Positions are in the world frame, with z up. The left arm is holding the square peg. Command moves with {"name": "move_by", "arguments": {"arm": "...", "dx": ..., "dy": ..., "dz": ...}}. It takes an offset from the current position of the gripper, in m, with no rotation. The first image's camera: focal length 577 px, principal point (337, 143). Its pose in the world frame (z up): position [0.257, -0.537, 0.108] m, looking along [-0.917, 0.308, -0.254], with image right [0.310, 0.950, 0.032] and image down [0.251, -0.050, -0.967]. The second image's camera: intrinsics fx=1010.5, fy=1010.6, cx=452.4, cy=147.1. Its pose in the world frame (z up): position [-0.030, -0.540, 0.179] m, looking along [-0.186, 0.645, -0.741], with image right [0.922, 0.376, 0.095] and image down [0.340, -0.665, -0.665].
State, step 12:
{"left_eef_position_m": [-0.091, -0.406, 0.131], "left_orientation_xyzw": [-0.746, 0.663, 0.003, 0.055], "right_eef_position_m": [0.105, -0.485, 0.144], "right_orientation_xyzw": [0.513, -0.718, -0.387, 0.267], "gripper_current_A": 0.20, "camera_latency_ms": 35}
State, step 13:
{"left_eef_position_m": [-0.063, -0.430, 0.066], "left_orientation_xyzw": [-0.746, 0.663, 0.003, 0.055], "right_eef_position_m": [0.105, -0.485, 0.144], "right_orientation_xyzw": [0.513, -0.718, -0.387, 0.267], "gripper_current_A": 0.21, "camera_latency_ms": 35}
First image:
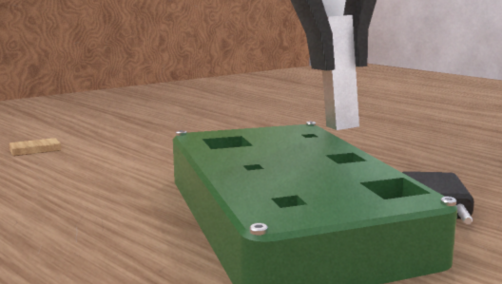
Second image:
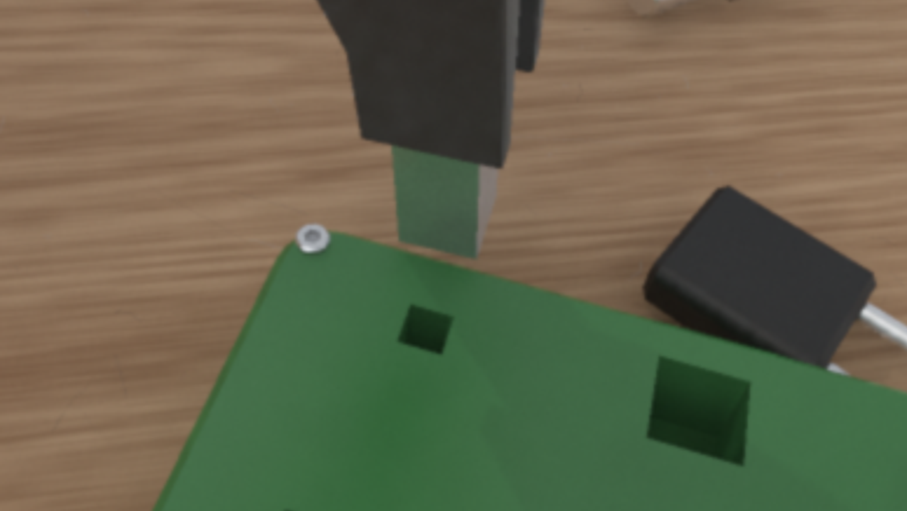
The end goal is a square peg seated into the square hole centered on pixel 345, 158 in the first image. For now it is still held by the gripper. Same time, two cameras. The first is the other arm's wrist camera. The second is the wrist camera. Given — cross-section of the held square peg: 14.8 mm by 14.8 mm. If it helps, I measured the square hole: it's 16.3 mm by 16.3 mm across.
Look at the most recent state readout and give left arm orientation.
[-0.746, 0.663, 0.003, 0.055]
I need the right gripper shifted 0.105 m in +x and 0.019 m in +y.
{"name": "move_by", "arguments": {"arm": "right", "dx": 0.105, "dy": 0.019, "dz": 0.000}}
